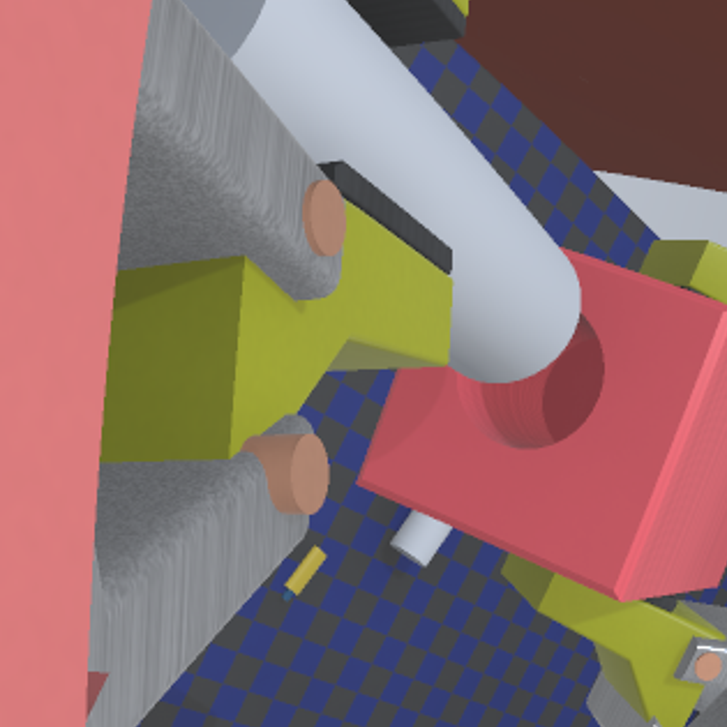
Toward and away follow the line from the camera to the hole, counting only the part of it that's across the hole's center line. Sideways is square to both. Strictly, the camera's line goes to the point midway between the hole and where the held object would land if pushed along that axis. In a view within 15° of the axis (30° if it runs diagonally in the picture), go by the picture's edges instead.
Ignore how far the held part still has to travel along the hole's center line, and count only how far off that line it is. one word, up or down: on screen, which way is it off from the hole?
up
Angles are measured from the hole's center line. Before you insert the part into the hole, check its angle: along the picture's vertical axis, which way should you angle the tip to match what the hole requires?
Up
